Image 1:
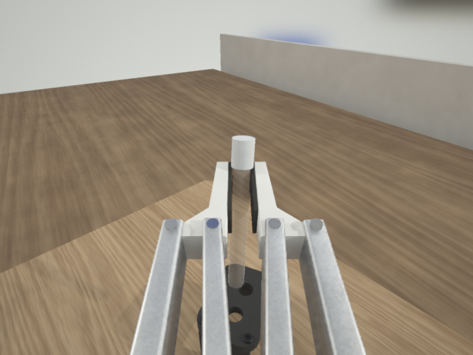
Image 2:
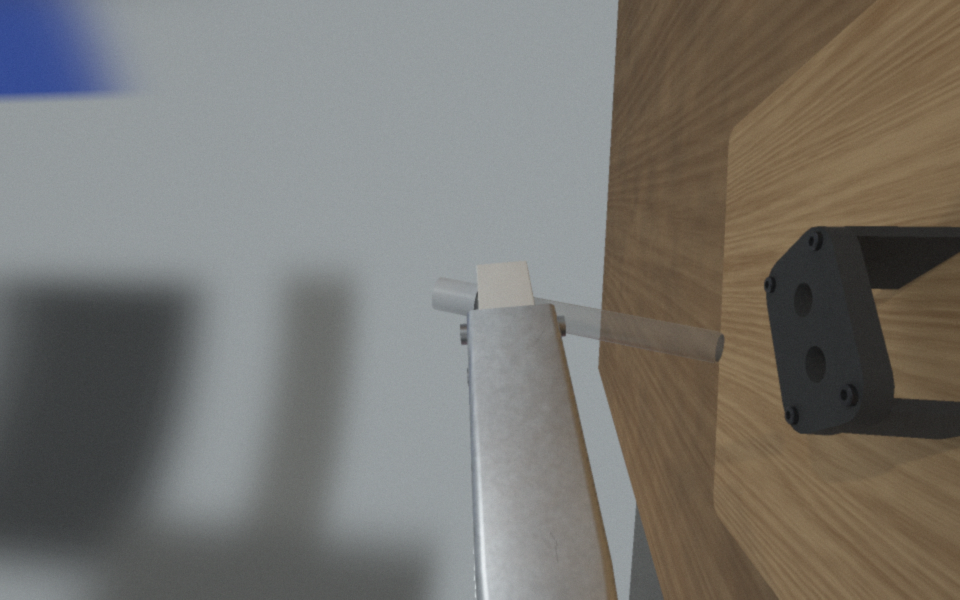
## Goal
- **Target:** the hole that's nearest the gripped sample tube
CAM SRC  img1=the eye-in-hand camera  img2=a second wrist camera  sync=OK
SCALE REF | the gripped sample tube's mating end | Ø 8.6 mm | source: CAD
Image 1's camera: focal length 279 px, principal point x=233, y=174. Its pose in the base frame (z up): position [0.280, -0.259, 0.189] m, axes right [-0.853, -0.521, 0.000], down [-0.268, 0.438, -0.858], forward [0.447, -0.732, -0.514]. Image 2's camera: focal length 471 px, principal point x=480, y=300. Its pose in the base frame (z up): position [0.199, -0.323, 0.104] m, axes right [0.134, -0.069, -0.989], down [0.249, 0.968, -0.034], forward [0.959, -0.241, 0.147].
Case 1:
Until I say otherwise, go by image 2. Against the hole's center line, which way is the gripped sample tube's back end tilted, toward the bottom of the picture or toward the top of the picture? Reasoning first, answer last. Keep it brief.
Tip at x=719, y=347
50 mm back along its center line: x=537, y=312
If it were straight, that would be at x=533, y=339
The difference has a component of 27.6 px toward the top of the picture
At about 3.45 px/mm, that's 27.6 / 3.45 = 8.0 mm
Its back end leans asin(8.0 / 50) = 9° that way, so its tip points toward the bottom of the picture
Final answer: Up
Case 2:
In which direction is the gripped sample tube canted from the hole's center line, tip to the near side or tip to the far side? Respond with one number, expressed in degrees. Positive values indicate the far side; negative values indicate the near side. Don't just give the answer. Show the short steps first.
If it were straight, the gripped sample tube would be seen about 71° from end-on
It's seen about 76° from end-on
Its back end leans 76 - 71 = 5° to the far side, so its tip points to the near side
Final answer: -5
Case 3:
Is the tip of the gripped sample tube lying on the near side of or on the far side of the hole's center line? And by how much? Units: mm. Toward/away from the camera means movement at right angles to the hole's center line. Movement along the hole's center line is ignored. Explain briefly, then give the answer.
Image 2: tip at x=719, y=347, hole at x=815, y=364
Image 1: tip at x=235, y=283, hole at x=234, y=314
Let g be the gap along the axis, d the offset away from image 2's camera, and s the offset downward in image 2
s ≈ -3.1 mm
In image 2 it looks 20.9 mm out along the axis: 0.89 g + 0.45 d + 0.01 s = 20.9
In image 1 it looks 0.4 mm across the axis (right is positive): -0.77 d - 0.64 s = 0.4
Solving: g = 22.5 mm, d = 2.1 mm
Final answer: Far side, 2.1 mm
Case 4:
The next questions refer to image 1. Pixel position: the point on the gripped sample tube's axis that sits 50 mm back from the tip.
x=240, y=201
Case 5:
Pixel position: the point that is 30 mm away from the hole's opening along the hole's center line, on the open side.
x=235, y=279
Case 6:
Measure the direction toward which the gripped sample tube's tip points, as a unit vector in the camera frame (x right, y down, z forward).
[-0.04, 0.93, 0.35]
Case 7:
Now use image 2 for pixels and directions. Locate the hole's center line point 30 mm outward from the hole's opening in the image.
x=692, y=358
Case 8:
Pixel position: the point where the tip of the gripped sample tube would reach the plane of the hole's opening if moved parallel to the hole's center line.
x=810, y=352
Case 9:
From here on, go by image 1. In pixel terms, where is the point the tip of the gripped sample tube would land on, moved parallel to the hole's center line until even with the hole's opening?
x=235, y=308
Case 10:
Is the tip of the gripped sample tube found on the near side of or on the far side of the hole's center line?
Far side
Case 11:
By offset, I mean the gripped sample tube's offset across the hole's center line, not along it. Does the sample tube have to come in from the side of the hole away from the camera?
Yes
